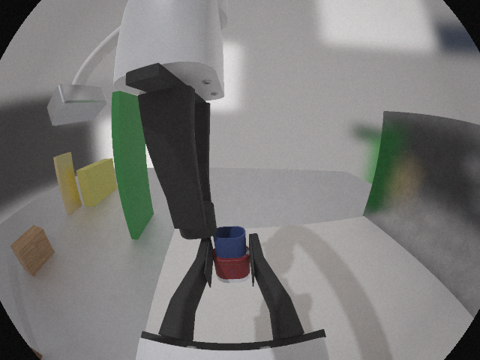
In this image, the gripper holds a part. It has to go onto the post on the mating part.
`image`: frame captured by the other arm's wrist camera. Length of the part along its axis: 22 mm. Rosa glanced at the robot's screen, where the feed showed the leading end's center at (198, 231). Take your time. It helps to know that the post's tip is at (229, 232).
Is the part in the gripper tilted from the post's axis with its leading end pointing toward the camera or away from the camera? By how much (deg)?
2° away
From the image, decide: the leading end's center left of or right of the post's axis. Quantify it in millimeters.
23.5 mm left
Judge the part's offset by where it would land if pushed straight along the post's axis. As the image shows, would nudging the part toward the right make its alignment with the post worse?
No
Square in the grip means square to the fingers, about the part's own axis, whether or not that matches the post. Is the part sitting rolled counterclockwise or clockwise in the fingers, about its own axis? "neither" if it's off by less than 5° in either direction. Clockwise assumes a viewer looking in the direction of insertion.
Counterclockwise
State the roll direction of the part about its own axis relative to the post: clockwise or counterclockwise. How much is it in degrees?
9° counterclockwise
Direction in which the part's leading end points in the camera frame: [0.03, 0.94, 0.35]
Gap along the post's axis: 1.2 mm
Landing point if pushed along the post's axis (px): (198, 232)
